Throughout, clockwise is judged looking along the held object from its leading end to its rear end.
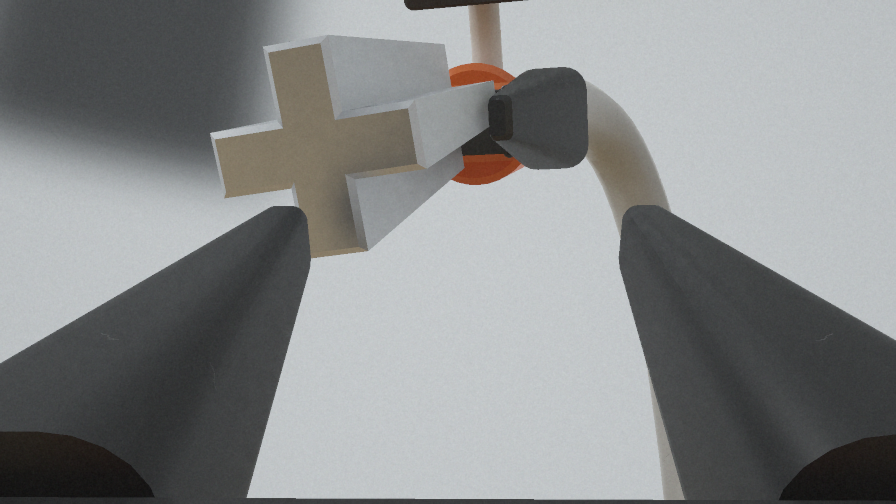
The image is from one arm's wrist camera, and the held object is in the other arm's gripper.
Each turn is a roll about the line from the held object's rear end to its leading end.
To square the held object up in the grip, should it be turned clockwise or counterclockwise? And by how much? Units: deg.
Clockwise, 5.5°
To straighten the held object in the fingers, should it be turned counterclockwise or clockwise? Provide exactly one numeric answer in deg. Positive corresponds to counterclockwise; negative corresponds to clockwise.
-5.5
